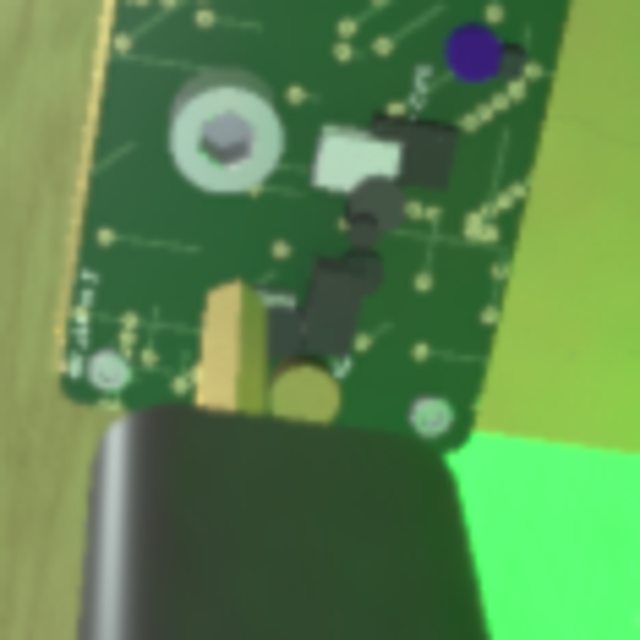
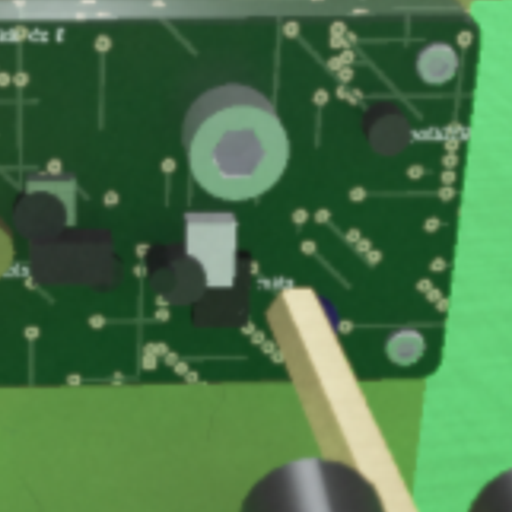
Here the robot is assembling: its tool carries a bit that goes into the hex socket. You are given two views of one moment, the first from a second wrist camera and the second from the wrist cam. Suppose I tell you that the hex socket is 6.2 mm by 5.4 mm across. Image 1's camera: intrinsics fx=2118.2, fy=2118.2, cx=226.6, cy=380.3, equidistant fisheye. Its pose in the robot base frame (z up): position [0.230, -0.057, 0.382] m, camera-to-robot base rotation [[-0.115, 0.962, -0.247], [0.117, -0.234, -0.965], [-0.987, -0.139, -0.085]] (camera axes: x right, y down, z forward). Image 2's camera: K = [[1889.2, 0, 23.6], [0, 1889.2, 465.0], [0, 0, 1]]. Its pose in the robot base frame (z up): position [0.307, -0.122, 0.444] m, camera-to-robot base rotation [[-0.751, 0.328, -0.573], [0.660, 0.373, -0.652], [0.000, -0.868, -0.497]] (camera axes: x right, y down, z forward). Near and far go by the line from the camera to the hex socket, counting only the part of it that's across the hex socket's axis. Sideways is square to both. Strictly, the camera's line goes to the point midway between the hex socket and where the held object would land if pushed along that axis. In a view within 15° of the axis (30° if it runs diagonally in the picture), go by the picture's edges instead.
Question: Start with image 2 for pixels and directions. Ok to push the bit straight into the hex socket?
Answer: Not yet. Tilt the bit's back end 2° away from the camera, pivoting on its tip. Shift the bit 0.8 mm right. Then guide it straight in.
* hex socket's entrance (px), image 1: (226, 140)
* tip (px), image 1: (235, 309)
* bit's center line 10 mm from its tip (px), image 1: (233, 357)
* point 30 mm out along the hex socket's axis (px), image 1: (233, 245)
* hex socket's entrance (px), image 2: (239, 153)
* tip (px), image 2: (294, 312)
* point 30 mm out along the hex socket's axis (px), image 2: (280, 257)
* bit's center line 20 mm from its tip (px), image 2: (333, 401)
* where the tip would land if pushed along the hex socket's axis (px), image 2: (232, 154)
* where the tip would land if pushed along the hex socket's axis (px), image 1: (226, 148)
